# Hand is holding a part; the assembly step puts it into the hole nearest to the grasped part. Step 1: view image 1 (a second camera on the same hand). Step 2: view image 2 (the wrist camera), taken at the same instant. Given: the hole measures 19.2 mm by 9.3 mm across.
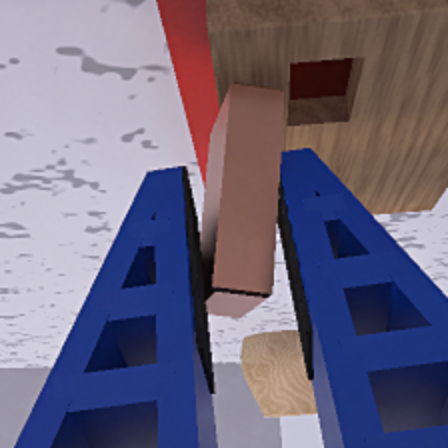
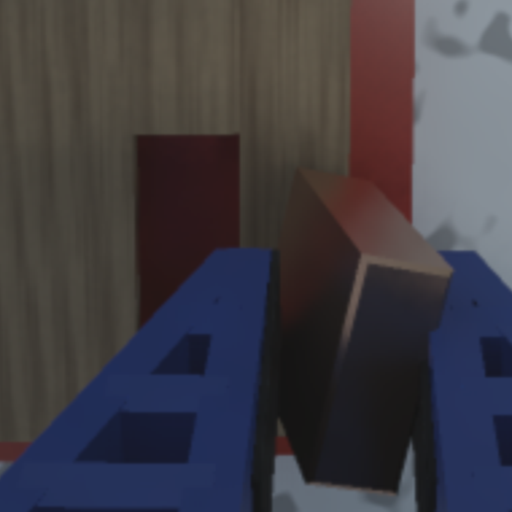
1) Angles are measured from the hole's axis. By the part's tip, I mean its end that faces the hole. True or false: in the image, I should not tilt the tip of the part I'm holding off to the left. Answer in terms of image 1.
False

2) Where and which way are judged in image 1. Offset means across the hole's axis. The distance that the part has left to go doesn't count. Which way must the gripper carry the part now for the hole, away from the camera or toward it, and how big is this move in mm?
Away from the camera, 2.2 mm.

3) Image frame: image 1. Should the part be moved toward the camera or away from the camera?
away from the camera

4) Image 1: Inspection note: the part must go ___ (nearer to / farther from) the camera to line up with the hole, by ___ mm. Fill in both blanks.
Farther from, 2.2 mm

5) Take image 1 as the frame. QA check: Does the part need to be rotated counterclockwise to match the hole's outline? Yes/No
Yes

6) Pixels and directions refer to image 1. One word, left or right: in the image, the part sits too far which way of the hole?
left

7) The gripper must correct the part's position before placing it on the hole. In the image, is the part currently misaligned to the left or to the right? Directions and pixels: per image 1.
To the left

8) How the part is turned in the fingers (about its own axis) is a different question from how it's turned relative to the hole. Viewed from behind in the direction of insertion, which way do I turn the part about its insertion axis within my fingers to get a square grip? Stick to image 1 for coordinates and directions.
Anticlockwise

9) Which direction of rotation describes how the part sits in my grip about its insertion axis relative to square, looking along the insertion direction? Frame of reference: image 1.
Clockwise
